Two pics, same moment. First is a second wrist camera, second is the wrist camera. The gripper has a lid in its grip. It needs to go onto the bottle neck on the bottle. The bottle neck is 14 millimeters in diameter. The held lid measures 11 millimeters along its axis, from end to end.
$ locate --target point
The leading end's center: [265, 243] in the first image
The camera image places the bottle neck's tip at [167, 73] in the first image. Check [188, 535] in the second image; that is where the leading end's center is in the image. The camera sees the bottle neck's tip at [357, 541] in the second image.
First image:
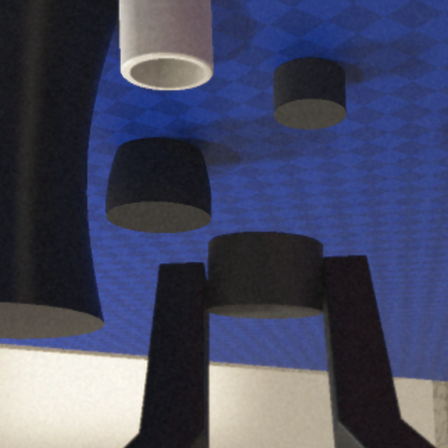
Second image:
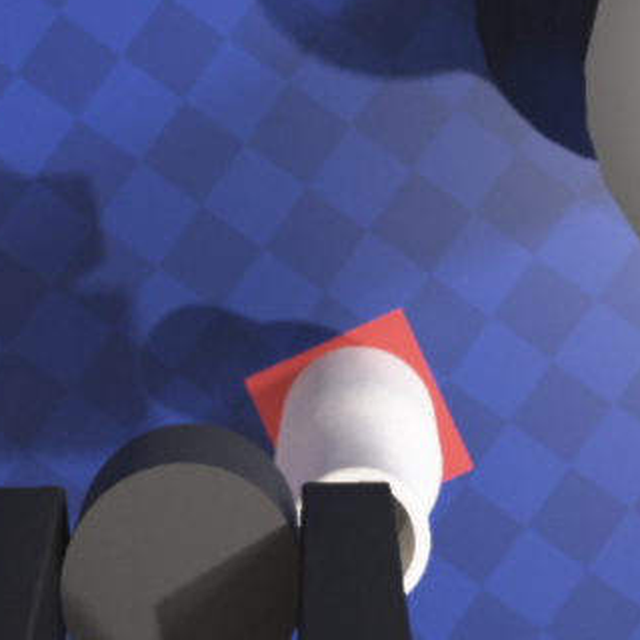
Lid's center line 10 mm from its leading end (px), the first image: [264, 305]
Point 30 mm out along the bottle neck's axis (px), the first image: [173, 267]
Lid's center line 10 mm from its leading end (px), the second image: [183, 581]
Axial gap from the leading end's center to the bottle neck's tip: 25.0 mm
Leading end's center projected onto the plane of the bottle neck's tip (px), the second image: [215, 445]
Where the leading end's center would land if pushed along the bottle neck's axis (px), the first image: [258, 93]

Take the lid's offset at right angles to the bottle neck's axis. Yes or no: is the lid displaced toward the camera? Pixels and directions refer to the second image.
Yes

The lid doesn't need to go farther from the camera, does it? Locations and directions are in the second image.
Yes, it does.

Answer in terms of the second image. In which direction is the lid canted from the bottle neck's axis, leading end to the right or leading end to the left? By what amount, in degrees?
Left, 4 degrees

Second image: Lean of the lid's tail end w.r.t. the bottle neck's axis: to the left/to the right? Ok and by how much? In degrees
Right, 4 degrees

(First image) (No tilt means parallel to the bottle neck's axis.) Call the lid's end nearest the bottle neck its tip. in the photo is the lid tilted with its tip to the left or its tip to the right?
right

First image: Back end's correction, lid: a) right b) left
a
